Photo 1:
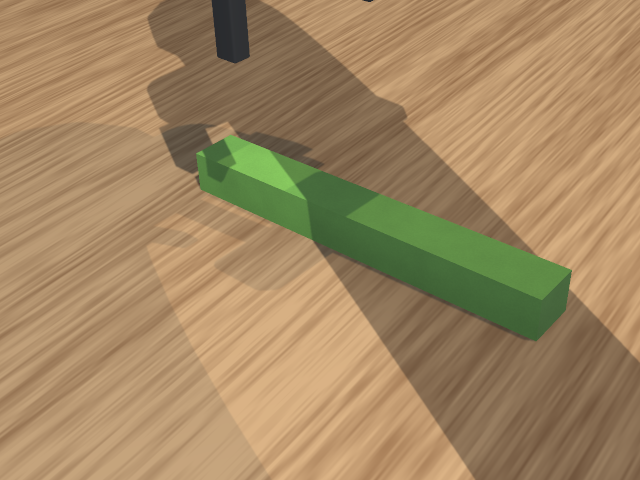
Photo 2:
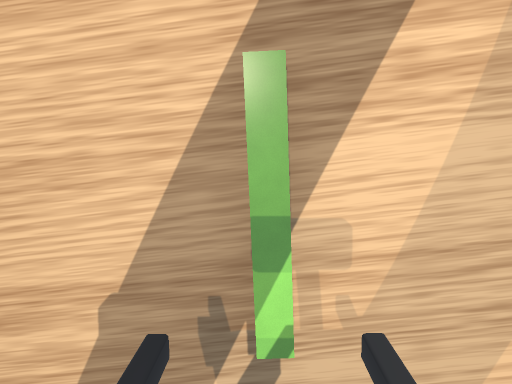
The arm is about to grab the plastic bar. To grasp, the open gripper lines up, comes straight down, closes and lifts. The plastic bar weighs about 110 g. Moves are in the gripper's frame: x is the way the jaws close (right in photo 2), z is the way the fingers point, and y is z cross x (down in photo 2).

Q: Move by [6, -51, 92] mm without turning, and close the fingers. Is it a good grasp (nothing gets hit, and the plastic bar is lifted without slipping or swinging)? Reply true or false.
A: true

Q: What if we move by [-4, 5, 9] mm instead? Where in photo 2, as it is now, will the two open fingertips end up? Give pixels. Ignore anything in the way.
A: [167, 344] and [345, 343]

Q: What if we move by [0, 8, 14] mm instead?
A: [179, 342] and [351, 341]

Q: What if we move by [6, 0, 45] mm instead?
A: [202, 296] and [346, 295]

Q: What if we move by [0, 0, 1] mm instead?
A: [170, 345] and [360, 344]

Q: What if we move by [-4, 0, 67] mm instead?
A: [194, 279] and [321, 278]

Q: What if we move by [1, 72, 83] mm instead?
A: [209, 365] and [322, 365]

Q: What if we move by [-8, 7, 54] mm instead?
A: [183, 300] and [318, 299]
